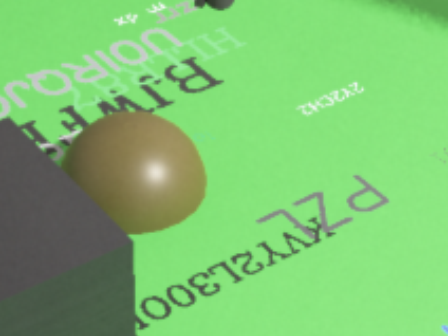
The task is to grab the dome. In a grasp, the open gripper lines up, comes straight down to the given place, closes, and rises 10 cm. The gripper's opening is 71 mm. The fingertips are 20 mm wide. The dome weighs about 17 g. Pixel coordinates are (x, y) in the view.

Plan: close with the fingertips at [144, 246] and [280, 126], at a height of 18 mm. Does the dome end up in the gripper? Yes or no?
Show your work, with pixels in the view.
Way in: clear.
Between the pads: nothing. They close 8 mm to the side of it.
Answer: No
